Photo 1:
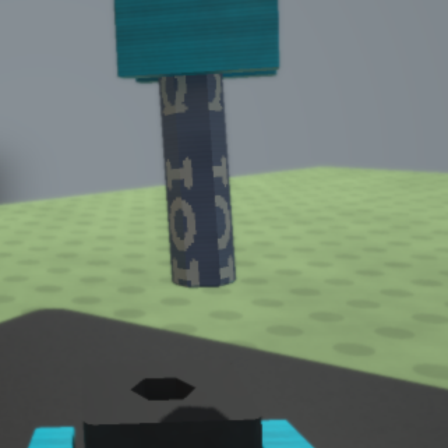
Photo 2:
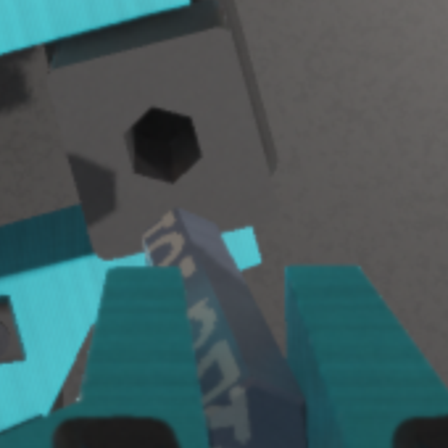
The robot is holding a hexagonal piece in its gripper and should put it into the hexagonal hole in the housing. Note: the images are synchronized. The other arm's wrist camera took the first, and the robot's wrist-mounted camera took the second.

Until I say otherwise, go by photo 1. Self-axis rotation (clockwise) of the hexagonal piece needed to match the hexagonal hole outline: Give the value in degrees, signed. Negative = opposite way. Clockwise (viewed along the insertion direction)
-9
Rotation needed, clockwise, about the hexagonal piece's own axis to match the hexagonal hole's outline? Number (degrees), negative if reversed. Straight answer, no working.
-9
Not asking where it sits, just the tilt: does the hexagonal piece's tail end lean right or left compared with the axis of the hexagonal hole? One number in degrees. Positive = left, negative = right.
1
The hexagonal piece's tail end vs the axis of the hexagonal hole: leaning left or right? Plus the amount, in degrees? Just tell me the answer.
Left, 1 deg
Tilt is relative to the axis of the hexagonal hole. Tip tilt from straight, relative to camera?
6° toward the camera.
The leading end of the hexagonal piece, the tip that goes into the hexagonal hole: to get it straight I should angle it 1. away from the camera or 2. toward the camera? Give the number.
1
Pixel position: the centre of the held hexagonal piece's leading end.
(204, 284)
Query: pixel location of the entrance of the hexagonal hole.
(162, 388)
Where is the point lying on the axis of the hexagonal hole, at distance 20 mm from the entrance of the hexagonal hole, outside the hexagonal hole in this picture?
(156, 240)
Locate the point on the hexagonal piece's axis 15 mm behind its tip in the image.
(196, 169)
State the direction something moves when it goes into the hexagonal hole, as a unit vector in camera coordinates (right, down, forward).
[0.06, 0.99, 0.09]
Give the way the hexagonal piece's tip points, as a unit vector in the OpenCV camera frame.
[0.06, 1.00, -0.02]
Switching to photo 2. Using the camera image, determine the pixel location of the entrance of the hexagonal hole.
(162, 145)
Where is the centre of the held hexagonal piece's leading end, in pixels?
(180, 248)
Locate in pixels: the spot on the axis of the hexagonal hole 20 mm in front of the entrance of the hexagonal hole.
(166, 211)
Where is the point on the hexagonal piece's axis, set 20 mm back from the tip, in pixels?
(214, 331)
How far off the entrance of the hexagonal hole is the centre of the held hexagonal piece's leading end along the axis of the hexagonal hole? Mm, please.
14 mm
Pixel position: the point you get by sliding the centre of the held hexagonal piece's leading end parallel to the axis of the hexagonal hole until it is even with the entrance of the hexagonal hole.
(176, 198)
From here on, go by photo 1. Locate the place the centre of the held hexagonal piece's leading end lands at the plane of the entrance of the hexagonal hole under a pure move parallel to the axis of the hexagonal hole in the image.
(207, 387)
